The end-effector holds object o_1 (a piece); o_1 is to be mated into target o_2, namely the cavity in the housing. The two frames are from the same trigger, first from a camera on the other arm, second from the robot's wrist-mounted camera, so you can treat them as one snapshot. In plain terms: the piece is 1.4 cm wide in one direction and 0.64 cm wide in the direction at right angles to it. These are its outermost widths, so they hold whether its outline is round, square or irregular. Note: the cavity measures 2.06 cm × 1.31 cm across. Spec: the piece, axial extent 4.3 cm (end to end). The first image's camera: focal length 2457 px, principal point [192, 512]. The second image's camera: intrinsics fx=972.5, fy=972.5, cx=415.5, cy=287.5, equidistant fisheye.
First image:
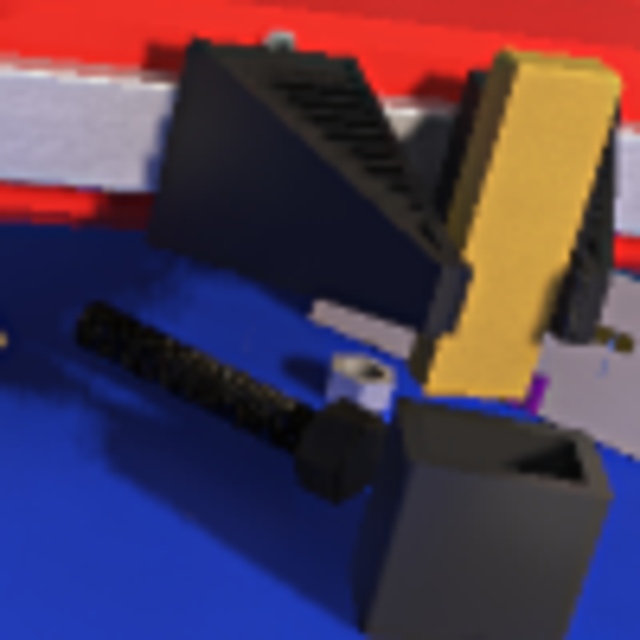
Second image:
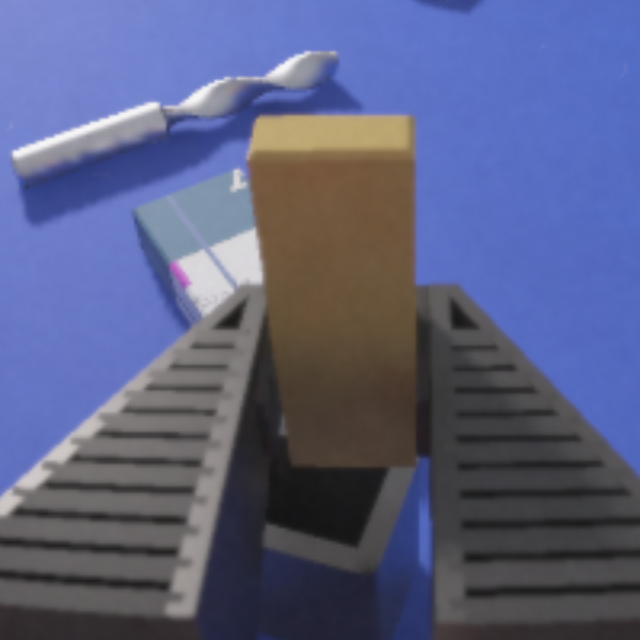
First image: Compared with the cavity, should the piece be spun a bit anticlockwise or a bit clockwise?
clockwise

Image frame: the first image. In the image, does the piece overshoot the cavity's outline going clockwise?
No.

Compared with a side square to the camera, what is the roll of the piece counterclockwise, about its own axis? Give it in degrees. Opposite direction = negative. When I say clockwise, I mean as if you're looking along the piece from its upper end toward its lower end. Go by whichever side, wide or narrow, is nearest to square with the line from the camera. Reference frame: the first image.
30

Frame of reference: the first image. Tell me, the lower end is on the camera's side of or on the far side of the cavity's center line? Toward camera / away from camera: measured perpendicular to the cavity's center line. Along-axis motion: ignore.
Camera's side

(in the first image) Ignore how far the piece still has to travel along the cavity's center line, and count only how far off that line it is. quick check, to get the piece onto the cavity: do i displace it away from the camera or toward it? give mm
away from the camera, 4 mm
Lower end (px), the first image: [463, 388]
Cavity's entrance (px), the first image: [502, 446]
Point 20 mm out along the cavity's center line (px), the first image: [546, 305]
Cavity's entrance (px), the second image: [294, 483]
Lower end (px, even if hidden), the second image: [355, 447]
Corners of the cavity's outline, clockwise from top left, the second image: [239, 423], [392, 462], [357, 548], [196, 503]
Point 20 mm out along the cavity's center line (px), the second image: [277, 374]
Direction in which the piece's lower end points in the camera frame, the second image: [0.00, 0.73, 0.69]
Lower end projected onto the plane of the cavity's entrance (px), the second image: [358, 486]
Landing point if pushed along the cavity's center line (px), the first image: [447, 442]

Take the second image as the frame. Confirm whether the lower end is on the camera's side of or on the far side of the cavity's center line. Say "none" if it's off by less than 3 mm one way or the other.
none

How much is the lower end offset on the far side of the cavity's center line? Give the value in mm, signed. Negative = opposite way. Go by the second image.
-2
